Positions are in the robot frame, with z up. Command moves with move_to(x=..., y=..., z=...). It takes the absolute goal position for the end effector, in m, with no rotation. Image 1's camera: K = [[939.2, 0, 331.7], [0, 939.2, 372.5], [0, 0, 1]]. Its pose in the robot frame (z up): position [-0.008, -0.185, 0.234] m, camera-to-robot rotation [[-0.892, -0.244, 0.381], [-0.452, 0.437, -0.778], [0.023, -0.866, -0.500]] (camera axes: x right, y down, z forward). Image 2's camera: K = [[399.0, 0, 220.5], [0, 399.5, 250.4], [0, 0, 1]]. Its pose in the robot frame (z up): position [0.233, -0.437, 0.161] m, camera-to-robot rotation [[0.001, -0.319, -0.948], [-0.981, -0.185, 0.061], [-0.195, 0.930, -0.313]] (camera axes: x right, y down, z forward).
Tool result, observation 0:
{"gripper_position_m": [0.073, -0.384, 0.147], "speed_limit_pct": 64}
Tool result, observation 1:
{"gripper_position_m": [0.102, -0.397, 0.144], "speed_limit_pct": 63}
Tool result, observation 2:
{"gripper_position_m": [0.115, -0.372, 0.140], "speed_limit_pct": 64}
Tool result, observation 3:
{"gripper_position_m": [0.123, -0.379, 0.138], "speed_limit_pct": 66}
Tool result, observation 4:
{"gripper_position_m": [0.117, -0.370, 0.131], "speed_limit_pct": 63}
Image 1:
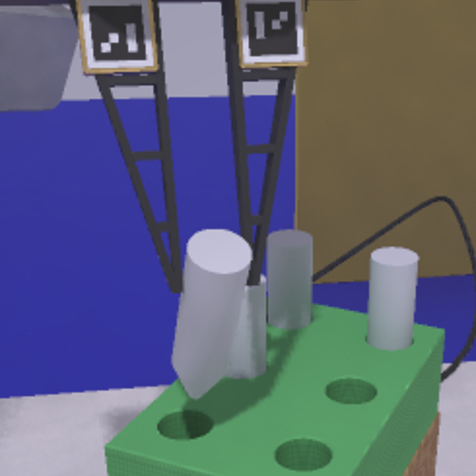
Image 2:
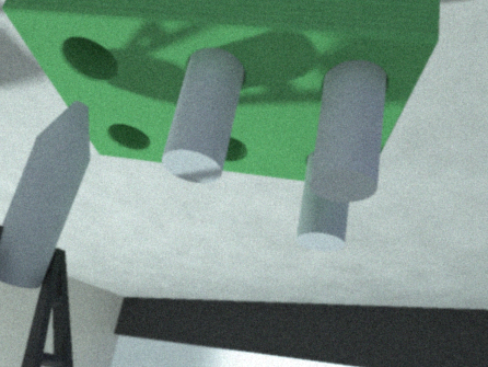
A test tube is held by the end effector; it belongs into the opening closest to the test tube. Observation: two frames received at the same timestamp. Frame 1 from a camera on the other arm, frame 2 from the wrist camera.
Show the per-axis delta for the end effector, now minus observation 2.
[0.002, 0.002, -0.009]
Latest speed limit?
63%
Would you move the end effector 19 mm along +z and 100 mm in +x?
move_to(x=0.217, y=-0.370, z=0.150)
